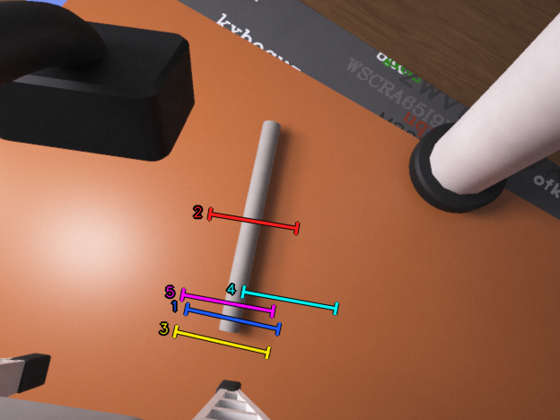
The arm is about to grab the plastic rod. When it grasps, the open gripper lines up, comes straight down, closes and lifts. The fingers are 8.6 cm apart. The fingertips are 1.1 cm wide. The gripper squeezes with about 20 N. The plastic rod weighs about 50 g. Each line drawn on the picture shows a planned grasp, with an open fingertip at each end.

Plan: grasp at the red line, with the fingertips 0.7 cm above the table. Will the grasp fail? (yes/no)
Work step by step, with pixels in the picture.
Open fingertips: [210, 214] and [296, 228]
Way in: clear.
The fingers overlap it by 1.2 cm from their tips.
Width at the pads: 1.8 cm
Once gripped, the pads press on it head-on.
Weight: about 50 g
Center of mass: [251, 221], 0.1 cm horizontally from the middle of where it's gripped
The pads can hold that.
Answer: no
